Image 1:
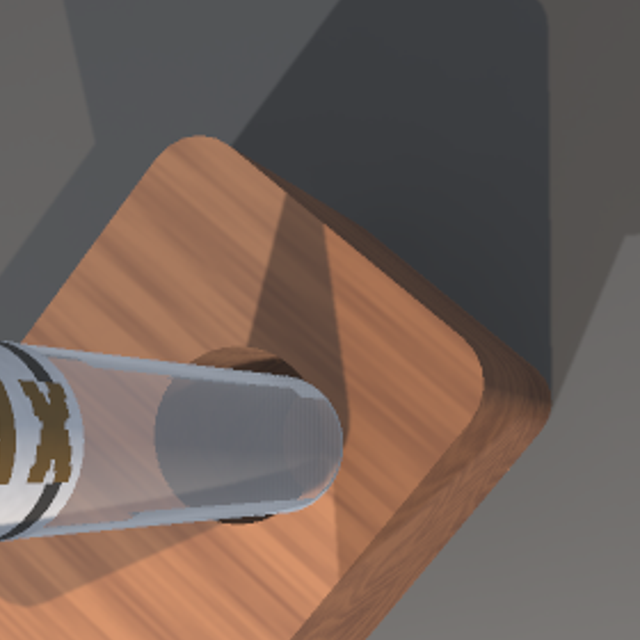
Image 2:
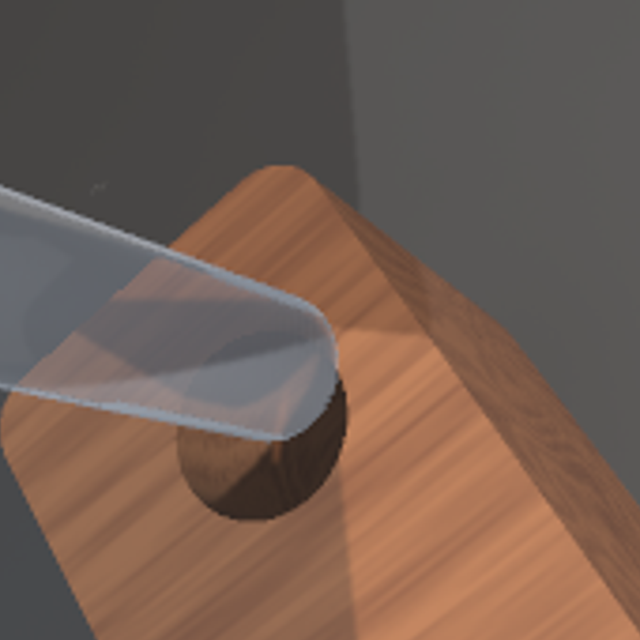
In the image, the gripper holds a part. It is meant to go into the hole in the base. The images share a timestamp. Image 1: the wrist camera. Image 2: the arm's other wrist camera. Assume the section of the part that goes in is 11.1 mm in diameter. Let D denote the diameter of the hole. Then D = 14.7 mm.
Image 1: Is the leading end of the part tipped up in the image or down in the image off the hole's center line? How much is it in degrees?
0°
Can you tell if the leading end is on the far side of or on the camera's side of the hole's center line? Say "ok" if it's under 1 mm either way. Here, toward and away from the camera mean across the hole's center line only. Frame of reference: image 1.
camera's side
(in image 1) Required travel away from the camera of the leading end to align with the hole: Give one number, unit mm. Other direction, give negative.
4
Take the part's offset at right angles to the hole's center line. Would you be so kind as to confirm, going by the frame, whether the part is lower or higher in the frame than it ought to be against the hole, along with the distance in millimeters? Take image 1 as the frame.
Lower, 1 mm
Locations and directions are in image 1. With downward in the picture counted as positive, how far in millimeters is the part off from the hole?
+1 mm
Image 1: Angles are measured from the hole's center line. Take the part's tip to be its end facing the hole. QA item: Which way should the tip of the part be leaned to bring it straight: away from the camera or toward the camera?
The tip should be leaned 6° away from the camera.
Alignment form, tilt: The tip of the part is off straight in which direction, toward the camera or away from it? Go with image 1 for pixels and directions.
The tip is off straight by 6° toward the camera.
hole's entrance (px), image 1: (236, 435)
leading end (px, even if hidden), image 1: (284, 444)
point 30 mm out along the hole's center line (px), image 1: (75, 429)
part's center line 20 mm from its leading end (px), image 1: (165, 443)
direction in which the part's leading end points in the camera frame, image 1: [0.39, -0.02, 0.92]
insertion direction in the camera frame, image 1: [0.29, -0.02, 0.96]
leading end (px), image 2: (279, 369)
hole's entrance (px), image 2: (259, 425)
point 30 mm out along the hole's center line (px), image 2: (9, 312)
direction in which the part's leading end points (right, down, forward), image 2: [0.55, 0.21, 0.81]
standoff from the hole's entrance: 1 mm
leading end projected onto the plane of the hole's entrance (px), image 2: (283, 371)
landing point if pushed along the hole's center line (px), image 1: (286, 444)
